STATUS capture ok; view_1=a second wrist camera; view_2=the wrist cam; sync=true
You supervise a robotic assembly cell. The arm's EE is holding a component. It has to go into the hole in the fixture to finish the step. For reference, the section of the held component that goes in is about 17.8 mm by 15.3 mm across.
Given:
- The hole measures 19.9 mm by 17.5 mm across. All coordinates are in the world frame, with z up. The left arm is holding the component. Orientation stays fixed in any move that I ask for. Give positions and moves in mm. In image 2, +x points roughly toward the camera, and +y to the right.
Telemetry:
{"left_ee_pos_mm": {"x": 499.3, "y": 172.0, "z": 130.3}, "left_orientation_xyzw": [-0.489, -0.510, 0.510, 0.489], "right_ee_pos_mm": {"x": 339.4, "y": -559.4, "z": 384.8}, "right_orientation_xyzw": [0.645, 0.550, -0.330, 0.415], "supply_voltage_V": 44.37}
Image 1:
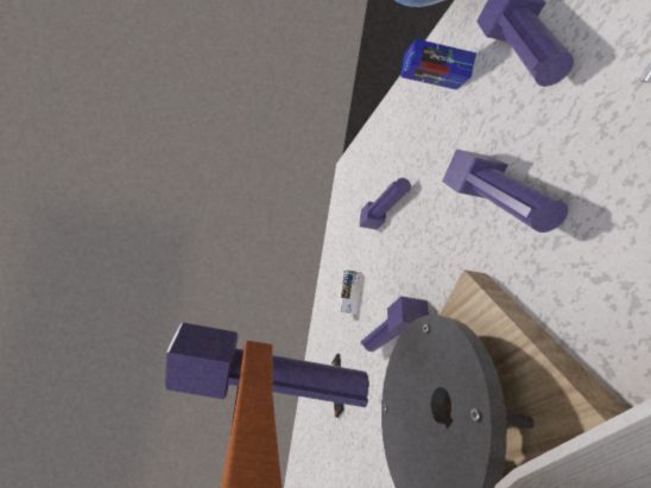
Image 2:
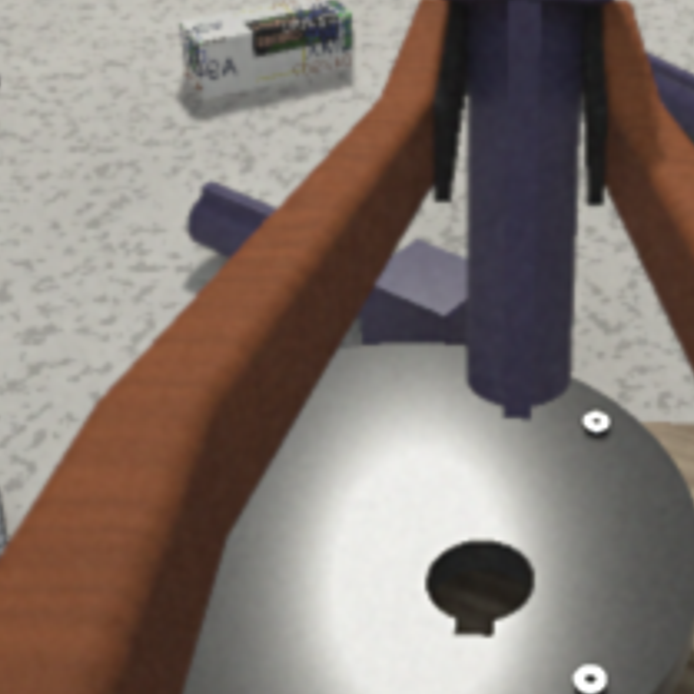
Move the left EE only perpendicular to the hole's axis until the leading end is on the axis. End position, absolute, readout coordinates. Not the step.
{"x": 497.7, "y": 166.2, "z": 130.3}

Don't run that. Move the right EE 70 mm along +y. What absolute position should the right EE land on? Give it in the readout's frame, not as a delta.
{"x": 339.4, "y": -489.4, "z": 384.8}
